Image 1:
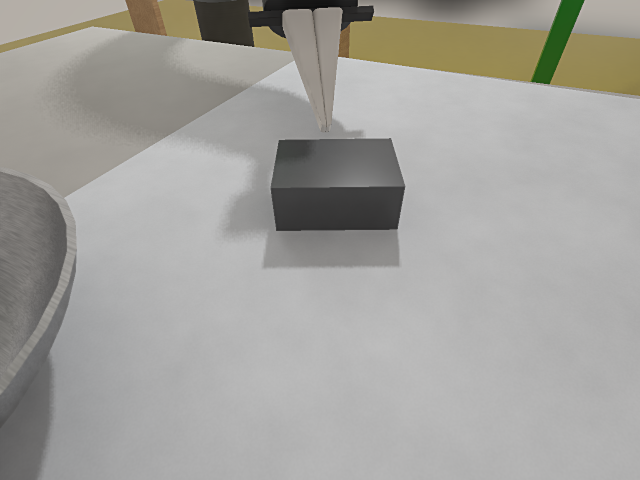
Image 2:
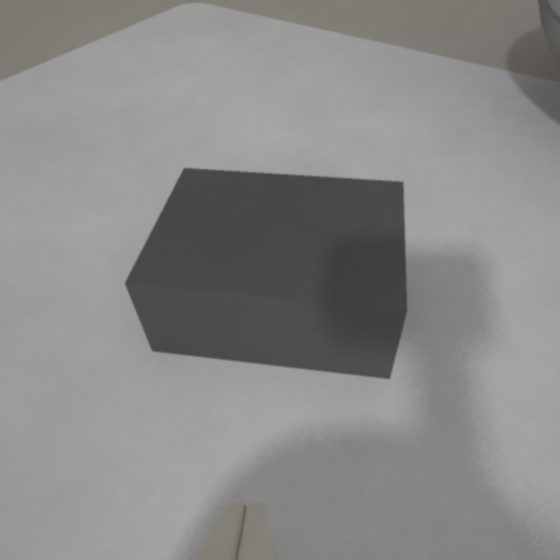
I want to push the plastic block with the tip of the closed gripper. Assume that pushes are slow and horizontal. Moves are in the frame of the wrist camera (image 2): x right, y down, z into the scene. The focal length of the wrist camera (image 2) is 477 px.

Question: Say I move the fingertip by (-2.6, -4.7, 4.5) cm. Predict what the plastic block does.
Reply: It slides, and turns clockwise by about 25° (seen from above).

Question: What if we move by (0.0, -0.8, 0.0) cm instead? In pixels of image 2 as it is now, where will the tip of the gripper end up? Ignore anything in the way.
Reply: (247, 485)
